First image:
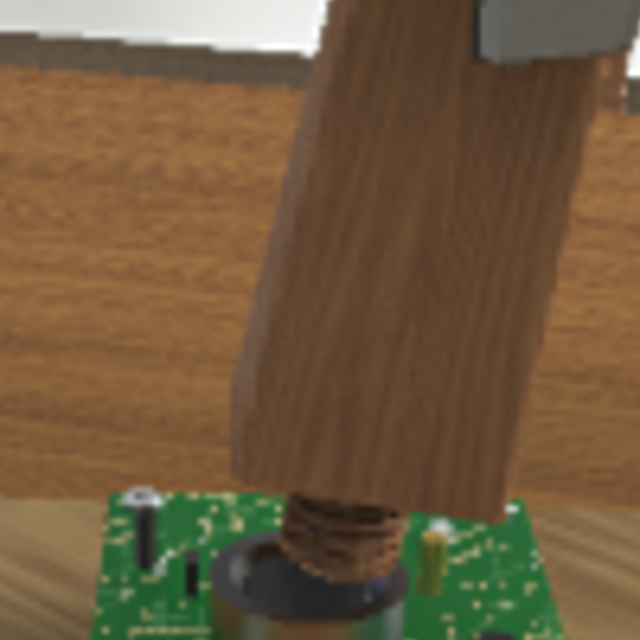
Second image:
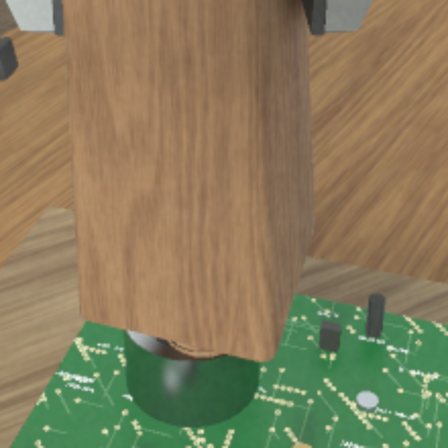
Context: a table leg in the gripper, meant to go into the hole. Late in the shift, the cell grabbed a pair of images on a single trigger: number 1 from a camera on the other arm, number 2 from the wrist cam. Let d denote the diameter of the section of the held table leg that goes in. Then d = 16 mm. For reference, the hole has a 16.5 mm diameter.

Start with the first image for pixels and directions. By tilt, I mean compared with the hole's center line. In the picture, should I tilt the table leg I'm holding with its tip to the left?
No
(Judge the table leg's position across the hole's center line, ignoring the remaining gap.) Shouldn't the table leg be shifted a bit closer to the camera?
Yes
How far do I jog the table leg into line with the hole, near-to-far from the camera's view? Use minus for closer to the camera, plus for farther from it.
-3.8 mm
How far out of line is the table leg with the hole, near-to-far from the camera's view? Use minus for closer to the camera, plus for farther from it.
+3.8 mm
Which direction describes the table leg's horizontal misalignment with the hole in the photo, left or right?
Right
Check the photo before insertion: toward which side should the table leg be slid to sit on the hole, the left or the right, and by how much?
The left, 3.4 mm
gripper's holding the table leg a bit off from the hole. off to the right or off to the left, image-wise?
to the right
